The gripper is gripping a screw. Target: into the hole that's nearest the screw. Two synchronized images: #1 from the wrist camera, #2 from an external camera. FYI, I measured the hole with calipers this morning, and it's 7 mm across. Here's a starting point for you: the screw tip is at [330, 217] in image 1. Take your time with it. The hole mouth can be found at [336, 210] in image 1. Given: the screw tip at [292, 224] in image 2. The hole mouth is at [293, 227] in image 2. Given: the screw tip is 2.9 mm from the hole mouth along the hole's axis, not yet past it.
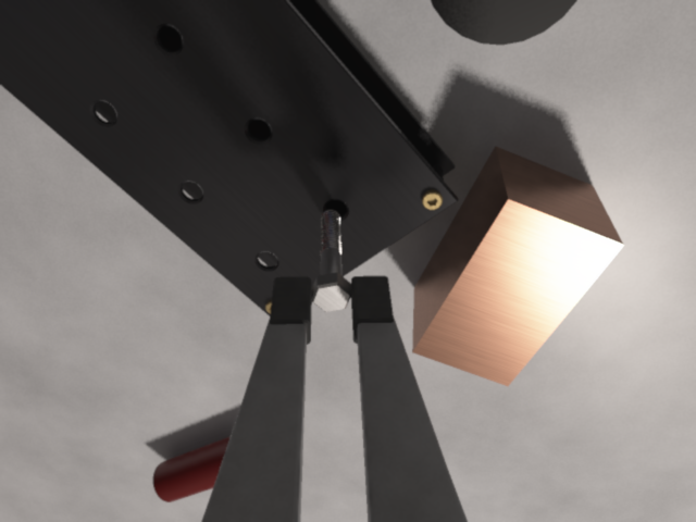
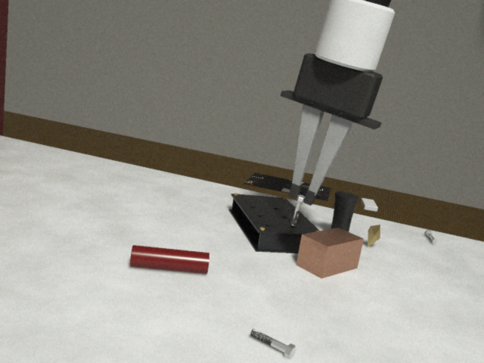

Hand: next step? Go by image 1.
Tilt the screw's rear end 8.7 degrees left, pivoting on its tip. Move the screw 1 mm right and 1 mm toward the camera. Then slide it straight in.
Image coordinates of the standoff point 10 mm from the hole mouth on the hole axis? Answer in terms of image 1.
[331, 227]
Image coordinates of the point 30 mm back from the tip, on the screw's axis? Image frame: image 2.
[300, 201]
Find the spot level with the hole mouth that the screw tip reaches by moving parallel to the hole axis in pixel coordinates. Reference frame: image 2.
[292, 226]
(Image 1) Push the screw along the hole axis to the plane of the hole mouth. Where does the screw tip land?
[331, 212]
